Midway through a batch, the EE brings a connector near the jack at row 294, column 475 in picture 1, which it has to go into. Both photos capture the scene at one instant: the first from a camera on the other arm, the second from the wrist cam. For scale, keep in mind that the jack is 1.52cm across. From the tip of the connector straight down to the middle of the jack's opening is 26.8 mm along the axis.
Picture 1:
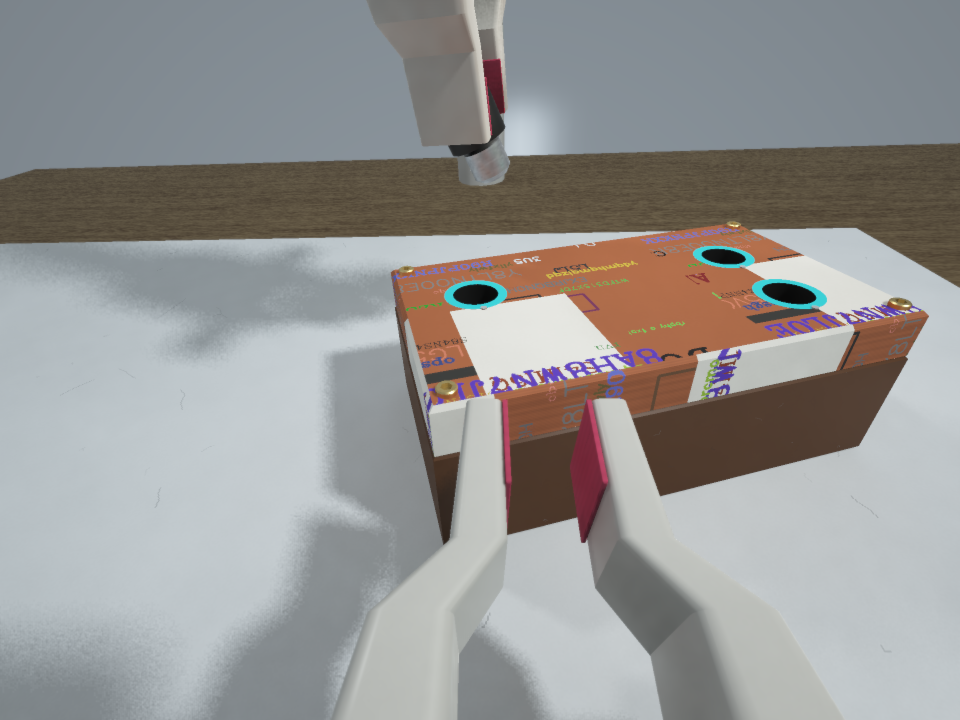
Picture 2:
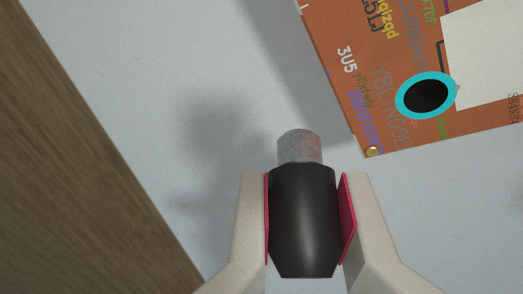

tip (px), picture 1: (495, 176)
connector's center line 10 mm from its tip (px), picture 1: (483, 151)
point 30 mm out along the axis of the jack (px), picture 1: (471, 203)
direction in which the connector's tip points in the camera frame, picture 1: [0.44, 0.70, 0.55]
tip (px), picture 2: (298, 135)
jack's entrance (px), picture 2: (425, 96)
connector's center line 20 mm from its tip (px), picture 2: (301, 193)
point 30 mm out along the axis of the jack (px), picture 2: (446, 151)
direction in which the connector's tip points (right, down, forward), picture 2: [0.00, -0.91, 0.41]
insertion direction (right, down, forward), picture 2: [0.17, -0.67, 0.72]
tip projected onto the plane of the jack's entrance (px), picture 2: (303, 91)
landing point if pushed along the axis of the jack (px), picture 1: (496, 244)

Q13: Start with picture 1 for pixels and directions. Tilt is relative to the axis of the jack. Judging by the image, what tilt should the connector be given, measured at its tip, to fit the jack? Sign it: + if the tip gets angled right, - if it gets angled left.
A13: -24°

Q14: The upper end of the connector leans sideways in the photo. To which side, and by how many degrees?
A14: Left, 24°

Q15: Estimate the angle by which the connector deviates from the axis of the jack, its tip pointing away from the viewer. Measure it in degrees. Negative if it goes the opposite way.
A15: +4

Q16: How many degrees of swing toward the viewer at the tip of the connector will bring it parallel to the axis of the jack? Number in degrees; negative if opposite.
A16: +4

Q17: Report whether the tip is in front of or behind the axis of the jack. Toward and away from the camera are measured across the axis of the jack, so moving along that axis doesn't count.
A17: behind
